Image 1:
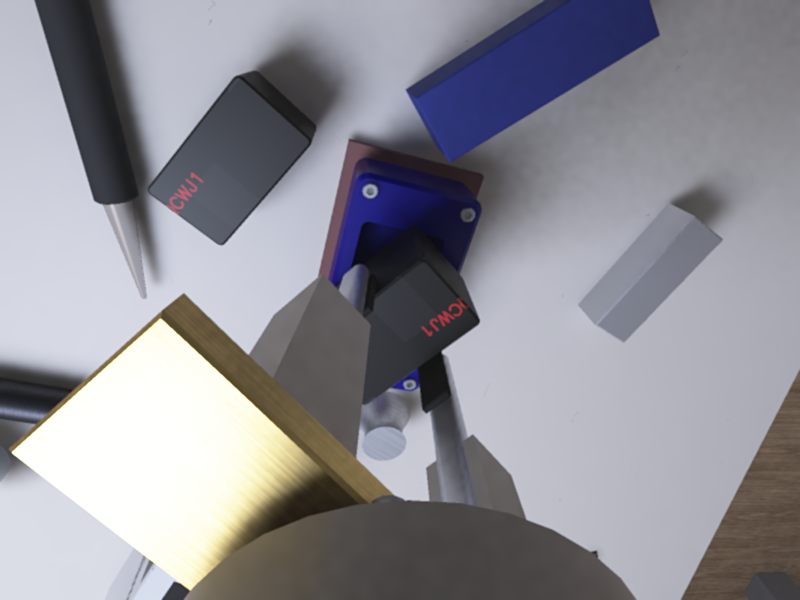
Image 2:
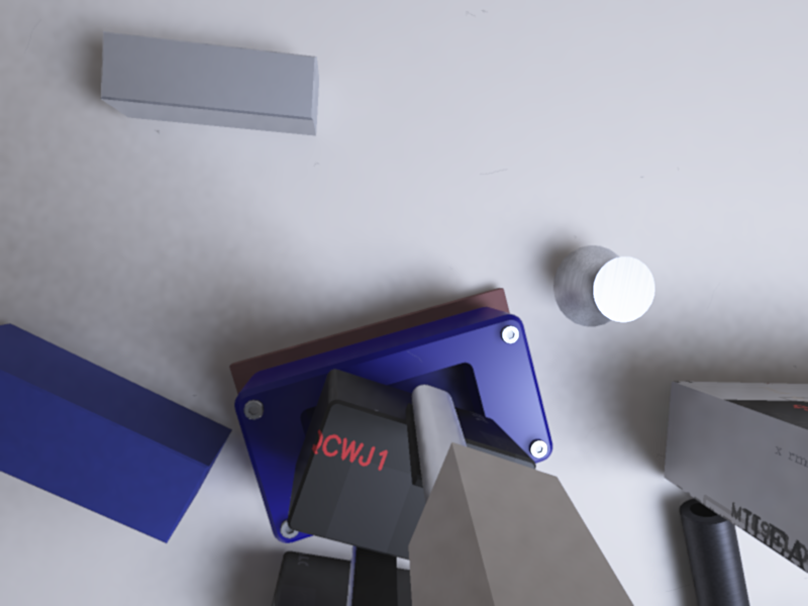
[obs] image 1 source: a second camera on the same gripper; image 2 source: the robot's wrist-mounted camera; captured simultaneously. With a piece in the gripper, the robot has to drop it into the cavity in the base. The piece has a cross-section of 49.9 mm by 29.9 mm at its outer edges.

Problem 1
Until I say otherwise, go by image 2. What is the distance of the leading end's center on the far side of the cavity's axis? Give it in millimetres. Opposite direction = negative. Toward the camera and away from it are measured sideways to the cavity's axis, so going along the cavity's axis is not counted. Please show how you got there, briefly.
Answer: Image 2: leading end at (397, 443), cavity at (400, 436)
Image 1: leading end at (387, 293), cavity at (387, 292)
Let g be the gap along the axis, d the offset away from image 2's camera, and s the offset to the right in image 2
s ≈ -1.4 mm
In image 2 it looks 1.6 mm out along the axis: 0.35 g + 0.94 d + 0.01 s = 1.6
In image 1 it looks 0.4 mm out along the axis: 0.45 g - 0.3 d + 0.84 s = 0.4
Solving: g = 3.7 mm, d = 0.3 mm
=> 0.3
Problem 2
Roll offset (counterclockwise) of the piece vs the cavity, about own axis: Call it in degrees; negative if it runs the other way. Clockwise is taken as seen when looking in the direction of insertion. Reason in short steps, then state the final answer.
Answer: Across its leading end, its midline runs from (314, 419) to (476, 467)
Matched to the cavity, that would run from (312, 470) to (478, 418)
So it's rolled about 35° clockwise
=> -35
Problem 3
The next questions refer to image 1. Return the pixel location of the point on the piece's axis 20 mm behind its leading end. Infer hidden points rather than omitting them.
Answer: (390, 321)
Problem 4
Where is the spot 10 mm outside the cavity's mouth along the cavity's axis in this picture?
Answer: (388, 305)
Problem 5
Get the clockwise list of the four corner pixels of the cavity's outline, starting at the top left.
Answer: (362, 220), (446, 239), (408, 355), (332, 341)
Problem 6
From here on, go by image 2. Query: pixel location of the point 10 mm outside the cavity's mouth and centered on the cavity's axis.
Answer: (404, 449)
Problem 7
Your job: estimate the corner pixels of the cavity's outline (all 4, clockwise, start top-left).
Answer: (297, 411), (471, 359), (497, 460), (328, 514)
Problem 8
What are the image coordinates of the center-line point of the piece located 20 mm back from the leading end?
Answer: (408, 474)
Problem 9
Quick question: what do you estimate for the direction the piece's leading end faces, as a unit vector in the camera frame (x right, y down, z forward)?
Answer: [-0.15, -0.07, 0.99]
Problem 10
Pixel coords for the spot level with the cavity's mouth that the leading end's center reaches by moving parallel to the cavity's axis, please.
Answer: (396, 439)
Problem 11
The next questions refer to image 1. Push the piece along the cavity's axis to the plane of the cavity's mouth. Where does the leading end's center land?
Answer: (386, 289)
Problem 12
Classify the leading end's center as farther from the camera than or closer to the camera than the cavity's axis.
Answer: closer
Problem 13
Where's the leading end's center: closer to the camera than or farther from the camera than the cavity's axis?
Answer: closer
